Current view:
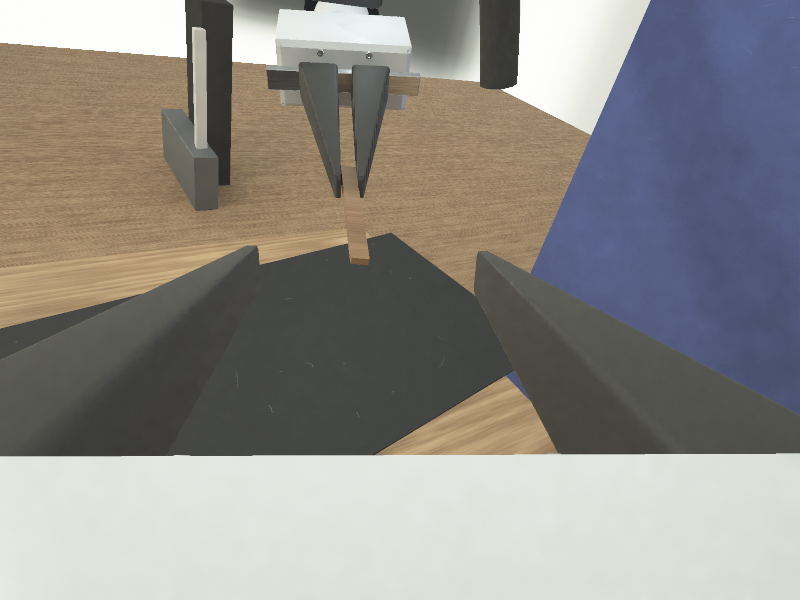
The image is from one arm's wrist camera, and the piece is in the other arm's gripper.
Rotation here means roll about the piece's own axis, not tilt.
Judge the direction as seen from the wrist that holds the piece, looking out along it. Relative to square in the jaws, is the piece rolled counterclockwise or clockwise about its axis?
counterclockwise
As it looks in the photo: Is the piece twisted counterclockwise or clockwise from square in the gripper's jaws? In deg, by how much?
9° clockwise
